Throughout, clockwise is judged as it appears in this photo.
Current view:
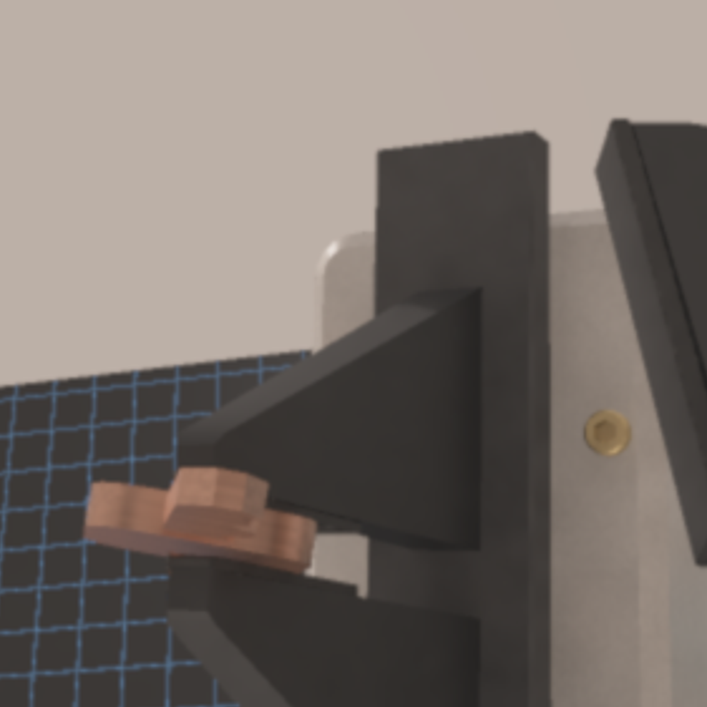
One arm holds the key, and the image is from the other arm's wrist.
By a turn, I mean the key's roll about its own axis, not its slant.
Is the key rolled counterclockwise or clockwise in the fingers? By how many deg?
6° clockwise
